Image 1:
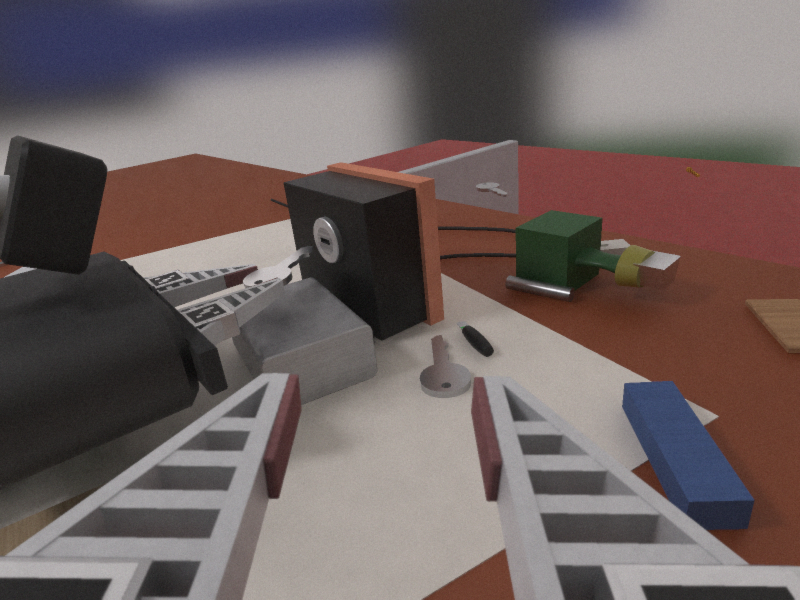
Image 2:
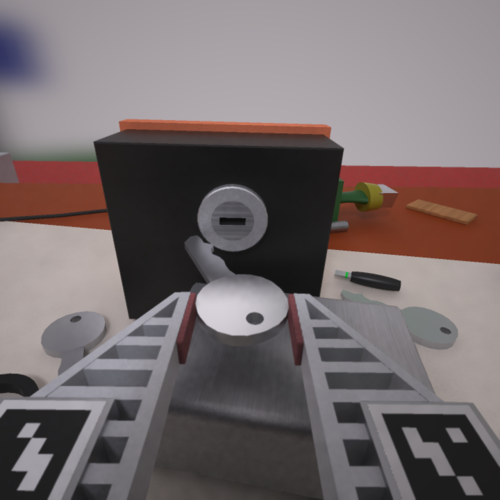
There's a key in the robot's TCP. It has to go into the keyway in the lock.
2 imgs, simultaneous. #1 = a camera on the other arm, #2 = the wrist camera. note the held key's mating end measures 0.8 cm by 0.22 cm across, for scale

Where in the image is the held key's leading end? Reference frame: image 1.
(311, 247)
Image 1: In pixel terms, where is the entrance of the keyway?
(325, 241)
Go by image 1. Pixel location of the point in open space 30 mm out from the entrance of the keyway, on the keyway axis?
(269, 259)
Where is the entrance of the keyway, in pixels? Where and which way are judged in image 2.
(232, 221)
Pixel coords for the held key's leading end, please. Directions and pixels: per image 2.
(194, 238)
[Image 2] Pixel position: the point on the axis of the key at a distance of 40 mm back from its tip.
(248, 315)
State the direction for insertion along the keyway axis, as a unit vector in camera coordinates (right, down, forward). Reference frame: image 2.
[-0.01, -0.47, 0.88]
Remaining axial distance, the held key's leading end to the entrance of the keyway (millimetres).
2 mm
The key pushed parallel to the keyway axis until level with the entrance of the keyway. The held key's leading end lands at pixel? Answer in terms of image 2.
(194, 236)
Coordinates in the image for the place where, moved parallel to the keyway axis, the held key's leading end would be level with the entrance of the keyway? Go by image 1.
(314, 246)
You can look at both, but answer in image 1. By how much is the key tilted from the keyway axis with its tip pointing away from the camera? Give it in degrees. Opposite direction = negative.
24.4
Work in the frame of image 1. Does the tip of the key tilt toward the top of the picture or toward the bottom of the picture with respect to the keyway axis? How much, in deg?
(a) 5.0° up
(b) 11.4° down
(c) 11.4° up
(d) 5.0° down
c
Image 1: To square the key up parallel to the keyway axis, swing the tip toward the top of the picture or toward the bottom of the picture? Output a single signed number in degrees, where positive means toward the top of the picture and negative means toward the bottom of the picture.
-11.4
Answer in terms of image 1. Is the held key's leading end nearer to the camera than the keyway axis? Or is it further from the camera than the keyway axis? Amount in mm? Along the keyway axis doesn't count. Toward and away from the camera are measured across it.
Further, 14 mm
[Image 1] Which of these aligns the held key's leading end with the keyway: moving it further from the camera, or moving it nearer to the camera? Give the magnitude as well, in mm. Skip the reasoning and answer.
Nearer, 14 mm
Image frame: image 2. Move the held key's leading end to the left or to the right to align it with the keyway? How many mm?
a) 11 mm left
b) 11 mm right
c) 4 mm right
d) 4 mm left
b
